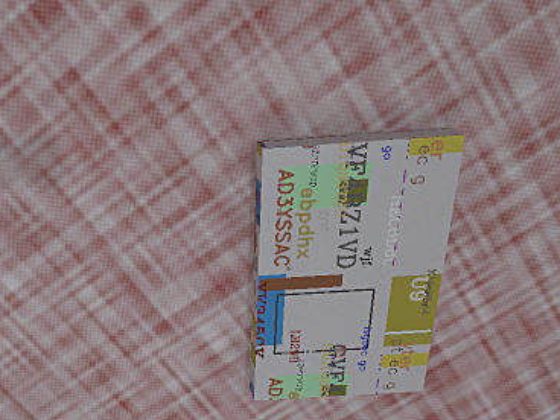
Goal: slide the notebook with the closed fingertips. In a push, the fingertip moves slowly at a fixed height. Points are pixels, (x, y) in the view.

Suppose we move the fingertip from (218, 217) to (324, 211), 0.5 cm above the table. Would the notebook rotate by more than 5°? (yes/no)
yes

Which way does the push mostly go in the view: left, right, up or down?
right
